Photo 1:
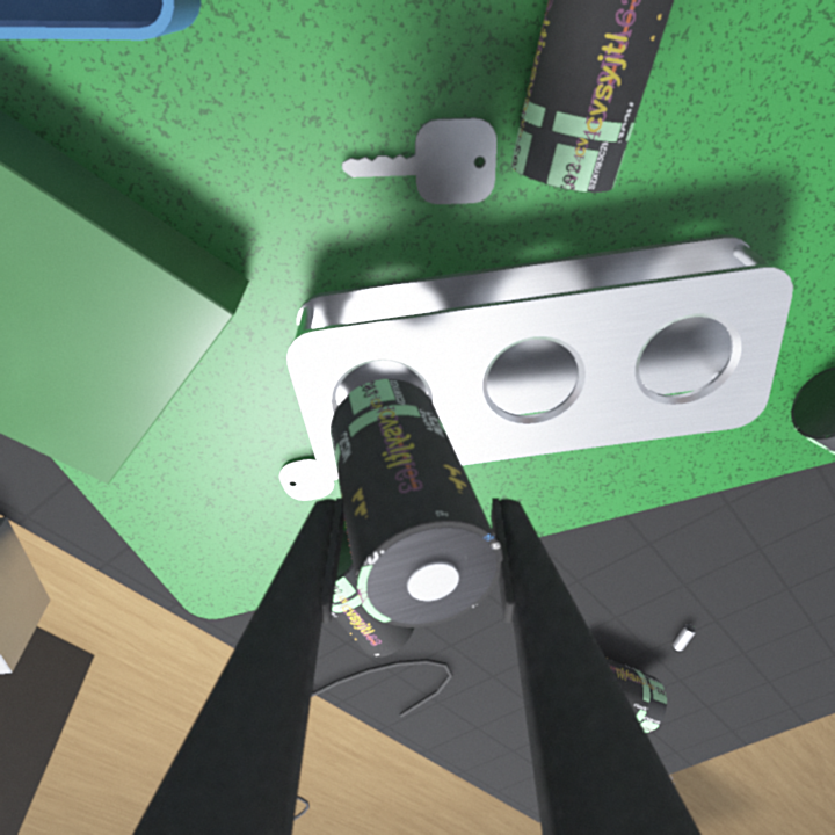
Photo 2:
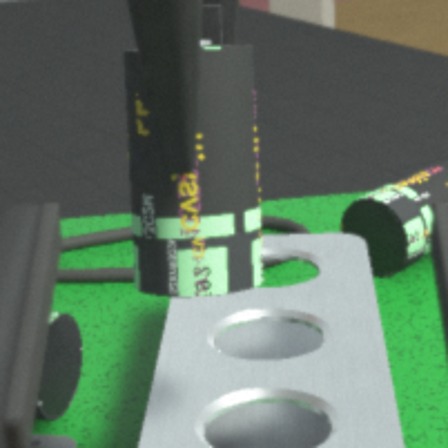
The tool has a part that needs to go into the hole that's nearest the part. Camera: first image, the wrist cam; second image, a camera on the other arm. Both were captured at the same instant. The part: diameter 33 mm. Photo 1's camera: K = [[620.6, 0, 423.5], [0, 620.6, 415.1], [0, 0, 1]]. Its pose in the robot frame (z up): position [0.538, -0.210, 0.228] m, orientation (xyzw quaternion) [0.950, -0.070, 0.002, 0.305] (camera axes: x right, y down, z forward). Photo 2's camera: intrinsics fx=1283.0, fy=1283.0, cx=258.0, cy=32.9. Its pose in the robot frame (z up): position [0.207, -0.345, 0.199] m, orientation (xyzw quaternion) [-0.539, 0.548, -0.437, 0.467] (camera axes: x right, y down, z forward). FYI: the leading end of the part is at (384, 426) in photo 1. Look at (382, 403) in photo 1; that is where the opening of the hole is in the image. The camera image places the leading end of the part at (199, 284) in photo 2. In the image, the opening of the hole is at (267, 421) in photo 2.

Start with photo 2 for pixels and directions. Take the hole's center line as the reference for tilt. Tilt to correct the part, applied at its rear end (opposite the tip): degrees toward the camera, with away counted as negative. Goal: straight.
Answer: 11°
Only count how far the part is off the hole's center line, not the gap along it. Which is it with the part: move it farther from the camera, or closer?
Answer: Move it closer to the camera, 4.4 mm.
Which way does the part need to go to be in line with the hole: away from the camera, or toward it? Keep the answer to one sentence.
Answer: It needs to go toward the camera.
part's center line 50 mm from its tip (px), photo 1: (421, 543)
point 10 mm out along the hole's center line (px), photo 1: (382, 419)
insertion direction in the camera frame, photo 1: [-0.05, -0.58, 0.81]
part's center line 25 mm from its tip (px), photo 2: (194, 187)
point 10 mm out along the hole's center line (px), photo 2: (265, 385)
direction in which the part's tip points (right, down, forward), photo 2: [0.05, 1.00, 0.00]
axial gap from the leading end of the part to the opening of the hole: 36.4 mm
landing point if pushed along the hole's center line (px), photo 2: (206, 416)
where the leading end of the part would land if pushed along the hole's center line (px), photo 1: (384, 364)
